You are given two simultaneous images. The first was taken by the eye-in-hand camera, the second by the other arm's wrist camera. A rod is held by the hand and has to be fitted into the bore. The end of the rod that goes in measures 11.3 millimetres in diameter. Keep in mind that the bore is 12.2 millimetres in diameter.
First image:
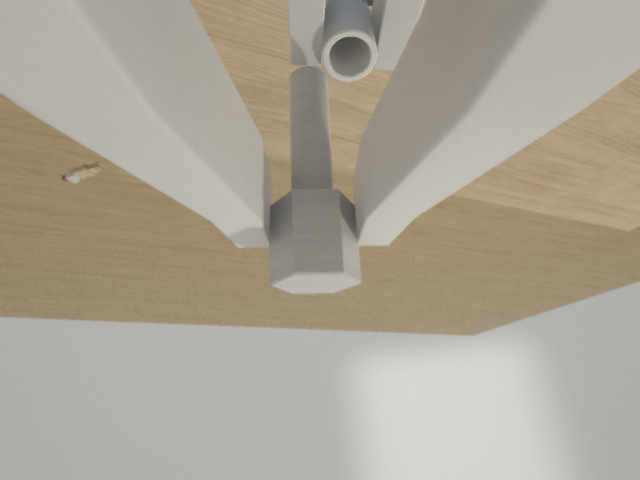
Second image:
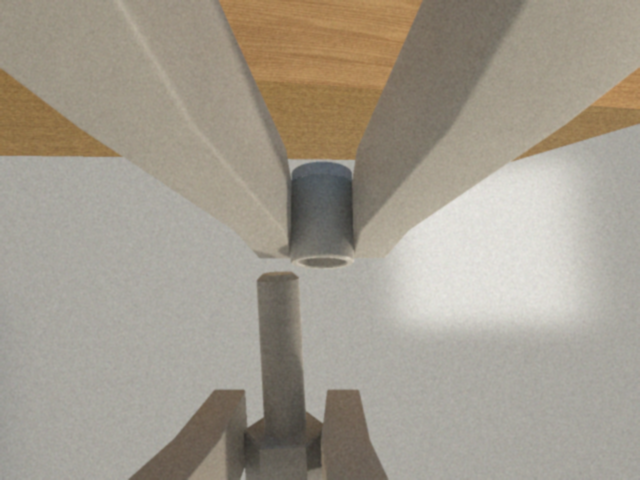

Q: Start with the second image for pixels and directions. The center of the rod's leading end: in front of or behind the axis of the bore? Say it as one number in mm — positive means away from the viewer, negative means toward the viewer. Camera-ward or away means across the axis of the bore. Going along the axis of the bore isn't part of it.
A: 6.3
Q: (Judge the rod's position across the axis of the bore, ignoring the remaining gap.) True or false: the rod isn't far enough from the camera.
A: False
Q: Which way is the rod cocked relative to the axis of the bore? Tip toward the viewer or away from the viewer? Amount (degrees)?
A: Toward, 17.8°
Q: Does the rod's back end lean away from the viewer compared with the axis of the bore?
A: Yes
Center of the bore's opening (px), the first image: [349, 57]
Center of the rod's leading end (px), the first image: [307, 75]
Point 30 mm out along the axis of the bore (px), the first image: [357, 122]
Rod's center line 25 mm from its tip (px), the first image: [310, 149]
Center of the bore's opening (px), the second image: [322, 263]
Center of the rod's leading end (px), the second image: [277, 273]
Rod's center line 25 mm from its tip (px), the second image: [282, 366]
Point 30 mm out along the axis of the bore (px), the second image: [322, 388]
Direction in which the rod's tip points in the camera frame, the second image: [-0.05, -1.00, -0.05]
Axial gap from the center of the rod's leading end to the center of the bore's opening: 1.4 mm
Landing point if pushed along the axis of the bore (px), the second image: [277, 267]
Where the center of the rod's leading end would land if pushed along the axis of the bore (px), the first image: [307, 73]
